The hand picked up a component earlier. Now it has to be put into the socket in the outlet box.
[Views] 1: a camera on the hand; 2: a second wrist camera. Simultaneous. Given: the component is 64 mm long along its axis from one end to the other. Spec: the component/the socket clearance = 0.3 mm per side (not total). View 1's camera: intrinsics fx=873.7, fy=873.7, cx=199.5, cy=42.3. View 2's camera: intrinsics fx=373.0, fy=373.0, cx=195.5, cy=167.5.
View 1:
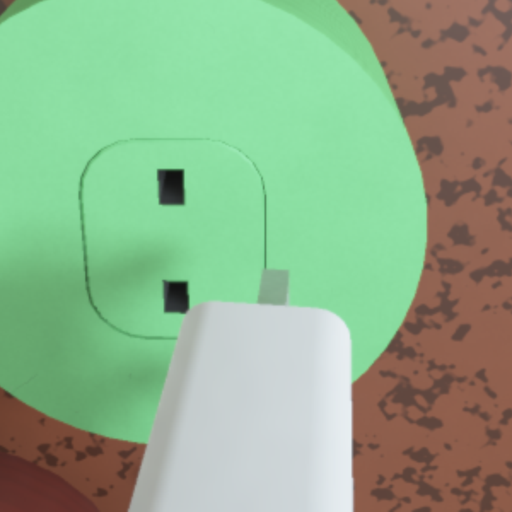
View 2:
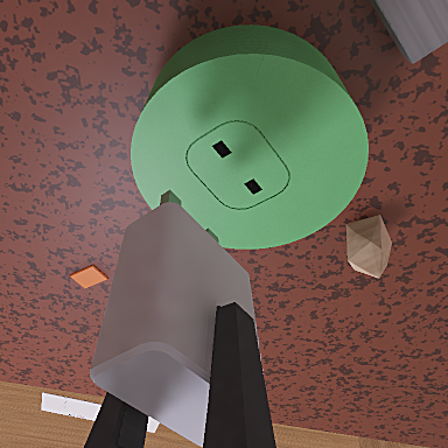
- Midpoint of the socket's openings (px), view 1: [173, 243]
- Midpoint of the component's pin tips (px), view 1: [276, 348]
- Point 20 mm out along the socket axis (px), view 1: [161, 312]
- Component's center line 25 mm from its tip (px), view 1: [262, 475]
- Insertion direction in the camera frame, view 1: [0.06, -0.32, 0.95]
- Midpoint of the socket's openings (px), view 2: [238, 168]
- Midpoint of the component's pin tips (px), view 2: [190, 216]
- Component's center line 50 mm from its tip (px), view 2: [187, 345]
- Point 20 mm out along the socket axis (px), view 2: [238, 201]
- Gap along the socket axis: 22 mm
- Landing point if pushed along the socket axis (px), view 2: [195, 180]
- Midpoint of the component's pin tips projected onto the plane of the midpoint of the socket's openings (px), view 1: [273, 268]

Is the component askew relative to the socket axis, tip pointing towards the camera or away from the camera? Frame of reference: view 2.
Away

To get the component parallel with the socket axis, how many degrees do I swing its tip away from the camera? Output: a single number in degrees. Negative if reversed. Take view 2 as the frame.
-3

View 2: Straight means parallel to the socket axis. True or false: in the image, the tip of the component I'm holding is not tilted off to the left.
False

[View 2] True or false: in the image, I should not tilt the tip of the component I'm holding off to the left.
True

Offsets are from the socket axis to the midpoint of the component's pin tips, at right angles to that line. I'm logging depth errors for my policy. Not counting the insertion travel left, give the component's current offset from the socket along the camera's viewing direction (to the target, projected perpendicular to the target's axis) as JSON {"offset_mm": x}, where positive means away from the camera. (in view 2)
{"offset_mm": 7}

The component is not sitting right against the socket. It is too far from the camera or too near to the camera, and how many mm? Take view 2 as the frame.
Too far from the camera, by 7 mm.
